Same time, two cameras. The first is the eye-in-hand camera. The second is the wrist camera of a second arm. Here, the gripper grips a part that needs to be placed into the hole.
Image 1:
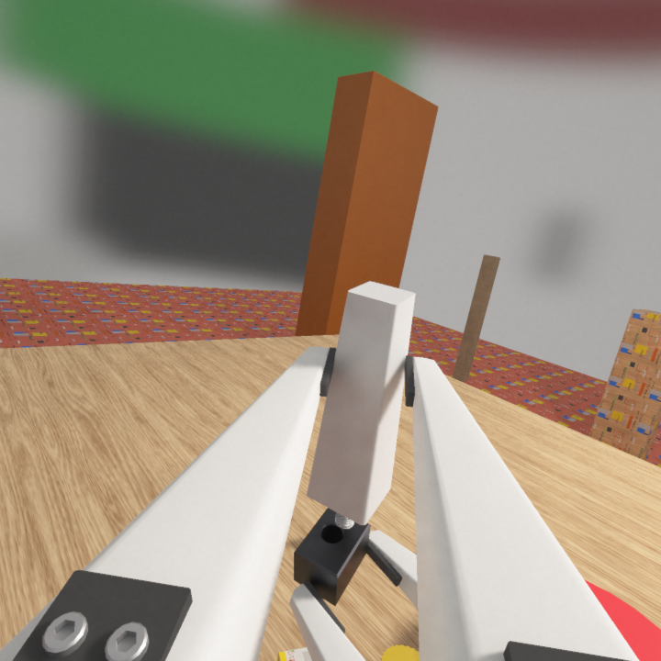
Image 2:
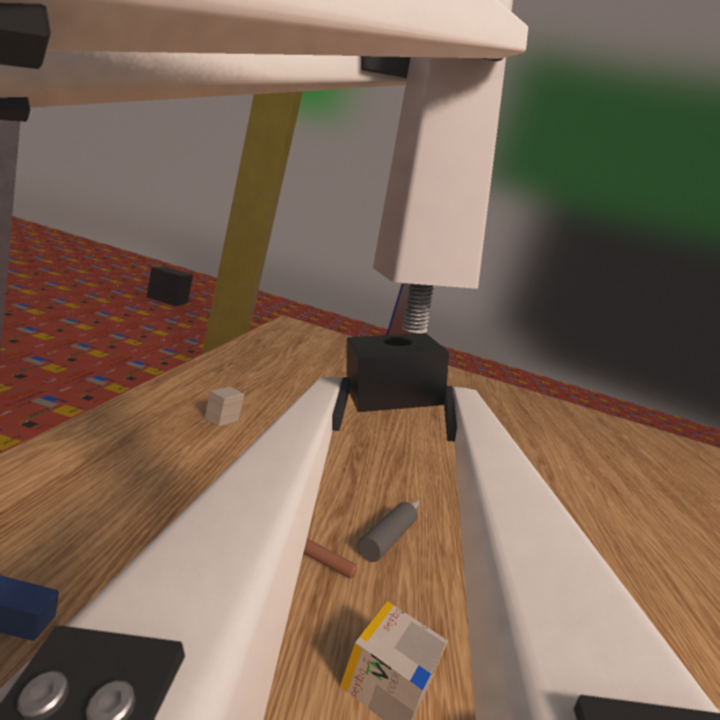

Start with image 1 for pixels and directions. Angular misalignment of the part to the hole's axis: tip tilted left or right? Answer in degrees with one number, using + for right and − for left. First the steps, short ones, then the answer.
Tip at (344, 521)
50 mm back along its center line: (361, 418)
If it were straight, that would be at (353, 425)
The difference has a component of 8.2 px right
At about 2.78 px/mm, that's 8.2 / 2.78 = 2.9 mm
Its rear end leans asin(2.9 / 50) = 3° that way, so its tip points left
So: -3
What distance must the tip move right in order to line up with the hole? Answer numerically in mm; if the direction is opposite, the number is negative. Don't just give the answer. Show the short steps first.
Tip at (344, 521), hole at (332, 533)
Gap along the axis ≈ 4.3 mm
Pushed straight in, it lands at (343, 528)
Its miss has a component of 11.2 px right
Scale that way ≈ 2.44 px/mm
Offset = 11.2 / 2.44 = 4.6 mm
So: -4.6
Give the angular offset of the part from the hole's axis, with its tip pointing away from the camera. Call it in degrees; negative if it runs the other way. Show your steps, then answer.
If it were straight, the part would be seen about 39° from end-on
It's seen about 44° from end-on
Its rear end leans 44 - 39 = 5° away from the camera, so its tip points toward the camera
So: -5
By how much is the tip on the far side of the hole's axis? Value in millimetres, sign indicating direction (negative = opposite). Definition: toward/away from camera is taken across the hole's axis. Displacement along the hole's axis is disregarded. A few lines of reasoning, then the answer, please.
Image 1: tip at (344, 521), hole at (332, 533)
Image 2: tip at (414, 330), hole at (397, 341)
Let g be the gap along the axis, d the offset away from image 1's camera, and s the offset to the right in image 1
s ≈ 4.6 mm
In image 1 it looks 4.6 mm out along the axis: 0.61 g + 0.79 d - 0.01 s = 4.6
In image 2 it looks 3.6 mm out along the axis: 0.96 g + 0.19 d - 0.21 s = 3.6
Solving: g = 4.2 mm, d = 2.6 mm
So: 2.6
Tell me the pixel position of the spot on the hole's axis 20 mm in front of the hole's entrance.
(334, 498)
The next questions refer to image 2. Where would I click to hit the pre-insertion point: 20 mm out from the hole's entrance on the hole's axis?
(399, 278)
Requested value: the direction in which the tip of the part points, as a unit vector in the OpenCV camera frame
[-0.11, 0.94, 0.32]
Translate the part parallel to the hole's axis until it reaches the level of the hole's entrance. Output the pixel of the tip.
(413, 343)
